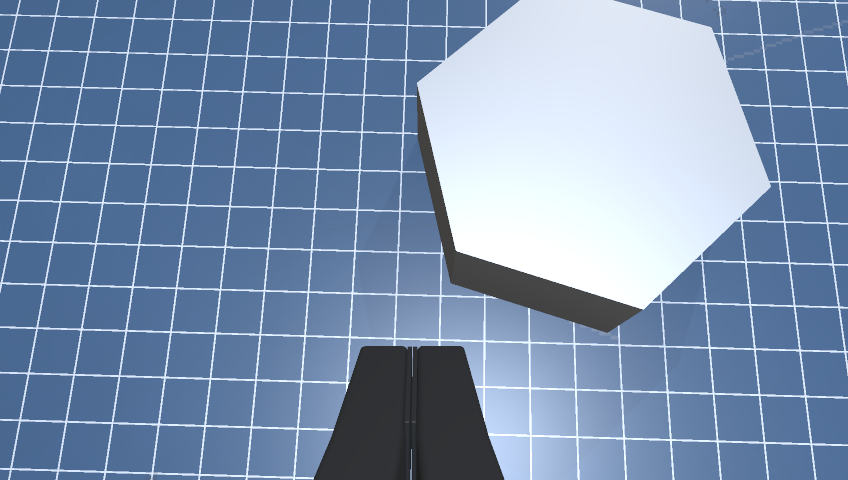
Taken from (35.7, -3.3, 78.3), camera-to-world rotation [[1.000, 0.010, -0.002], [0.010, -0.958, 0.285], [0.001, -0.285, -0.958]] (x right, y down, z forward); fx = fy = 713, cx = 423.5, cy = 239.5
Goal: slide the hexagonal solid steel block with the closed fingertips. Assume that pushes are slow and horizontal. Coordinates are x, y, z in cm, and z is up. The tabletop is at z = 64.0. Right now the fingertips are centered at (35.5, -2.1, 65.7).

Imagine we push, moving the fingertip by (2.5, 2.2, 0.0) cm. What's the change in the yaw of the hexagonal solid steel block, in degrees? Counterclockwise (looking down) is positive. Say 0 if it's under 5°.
14
